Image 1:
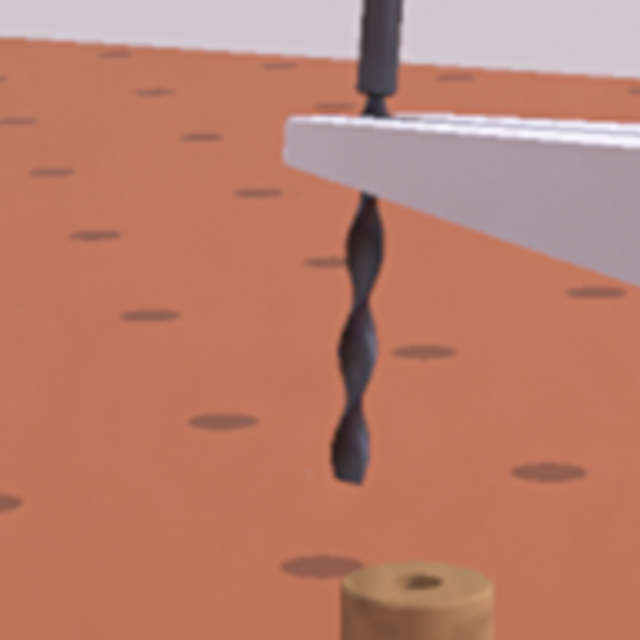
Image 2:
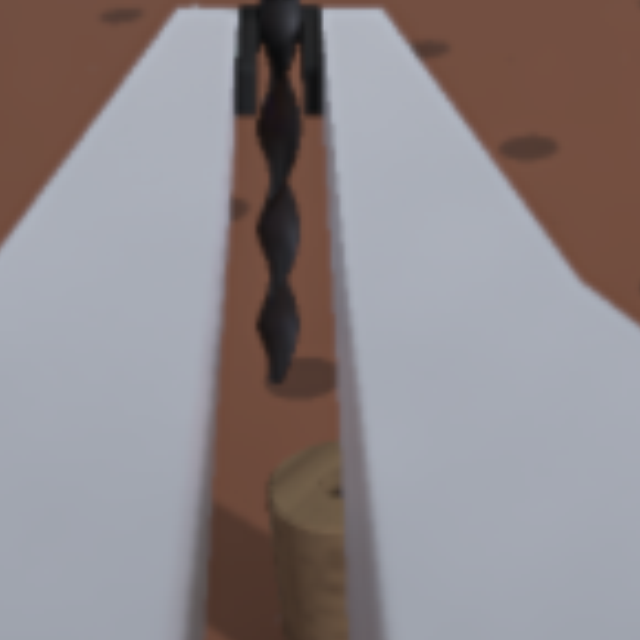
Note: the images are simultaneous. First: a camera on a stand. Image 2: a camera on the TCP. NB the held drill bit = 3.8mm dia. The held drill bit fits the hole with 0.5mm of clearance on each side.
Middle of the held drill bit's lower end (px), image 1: [347, 481]
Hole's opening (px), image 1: [416, 582]
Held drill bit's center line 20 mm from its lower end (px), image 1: [363, 265]
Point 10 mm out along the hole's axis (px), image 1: [416, 477]
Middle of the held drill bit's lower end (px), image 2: [277, 373]
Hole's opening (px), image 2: [345, 481]
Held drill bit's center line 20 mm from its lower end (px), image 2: [278, 170]
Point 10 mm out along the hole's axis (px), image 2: [337, 389]
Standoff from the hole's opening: 10 mm
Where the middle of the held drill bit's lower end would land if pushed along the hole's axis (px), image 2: [287, 463]
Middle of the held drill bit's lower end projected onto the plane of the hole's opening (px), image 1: [348, 584]

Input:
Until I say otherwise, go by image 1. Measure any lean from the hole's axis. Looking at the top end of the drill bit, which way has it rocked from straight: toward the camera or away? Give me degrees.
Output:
Away from the camera, 3°

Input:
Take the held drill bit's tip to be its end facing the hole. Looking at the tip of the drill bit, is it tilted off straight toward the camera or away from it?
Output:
Toward

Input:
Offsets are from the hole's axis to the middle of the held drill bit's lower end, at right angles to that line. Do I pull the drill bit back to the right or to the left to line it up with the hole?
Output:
right

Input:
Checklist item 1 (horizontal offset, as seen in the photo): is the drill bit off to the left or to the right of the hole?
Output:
Left

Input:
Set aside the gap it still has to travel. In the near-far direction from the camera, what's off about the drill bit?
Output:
It's too near the camera.

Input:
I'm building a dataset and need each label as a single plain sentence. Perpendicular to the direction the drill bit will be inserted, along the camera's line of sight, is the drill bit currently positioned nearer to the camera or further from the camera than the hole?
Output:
It is positioned nearer to the camera.

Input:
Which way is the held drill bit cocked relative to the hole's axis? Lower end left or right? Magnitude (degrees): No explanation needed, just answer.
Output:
5° left

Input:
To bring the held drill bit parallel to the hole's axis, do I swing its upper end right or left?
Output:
Left
